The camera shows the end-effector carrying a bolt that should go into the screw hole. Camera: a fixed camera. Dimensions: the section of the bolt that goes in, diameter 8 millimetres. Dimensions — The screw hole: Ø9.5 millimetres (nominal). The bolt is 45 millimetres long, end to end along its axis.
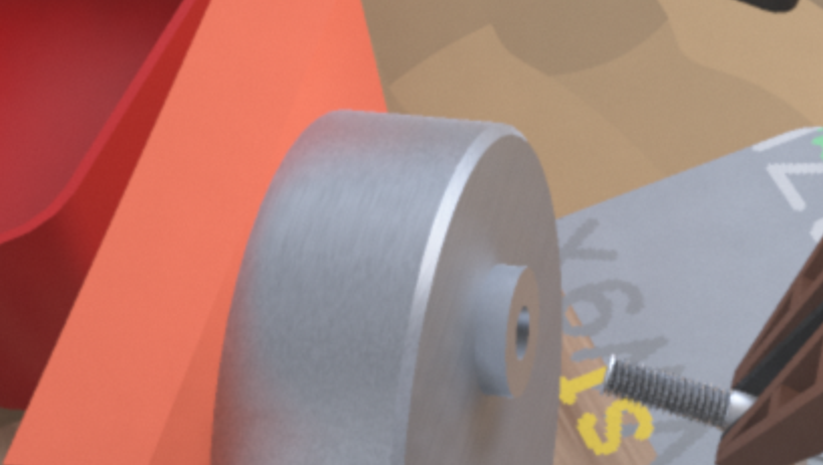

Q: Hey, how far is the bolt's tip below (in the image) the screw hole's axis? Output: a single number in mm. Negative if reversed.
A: 5.9
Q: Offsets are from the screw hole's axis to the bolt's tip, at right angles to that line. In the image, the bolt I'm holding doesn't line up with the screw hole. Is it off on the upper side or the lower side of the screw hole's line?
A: lower
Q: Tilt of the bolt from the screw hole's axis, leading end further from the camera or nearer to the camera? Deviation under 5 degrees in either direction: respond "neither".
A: nearer
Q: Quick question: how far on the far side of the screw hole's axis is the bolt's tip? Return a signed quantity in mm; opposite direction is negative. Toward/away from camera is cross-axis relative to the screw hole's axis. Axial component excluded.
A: 6.0
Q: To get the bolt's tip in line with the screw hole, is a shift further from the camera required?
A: no
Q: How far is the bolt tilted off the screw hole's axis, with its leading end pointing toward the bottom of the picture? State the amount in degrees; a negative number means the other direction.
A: -11
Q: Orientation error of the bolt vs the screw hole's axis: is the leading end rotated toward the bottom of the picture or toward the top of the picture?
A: up
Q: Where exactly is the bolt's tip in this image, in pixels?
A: (605, 374)
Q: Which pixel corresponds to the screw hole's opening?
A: (522, 332)
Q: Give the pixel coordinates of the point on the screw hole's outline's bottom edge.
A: (520, 359)
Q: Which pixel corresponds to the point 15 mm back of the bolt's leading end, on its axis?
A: (686, 398)
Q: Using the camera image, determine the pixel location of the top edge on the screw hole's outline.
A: (525, 305)
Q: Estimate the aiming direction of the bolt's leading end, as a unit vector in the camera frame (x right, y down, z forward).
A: [-0.95, -0.28, -0.13]
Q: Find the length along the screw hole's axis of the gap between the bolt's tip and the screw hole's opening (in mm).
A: 14.2 mm
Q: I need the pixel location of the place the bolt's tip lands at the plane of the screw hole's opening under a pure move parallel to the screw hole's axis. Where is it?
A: (527, 366)
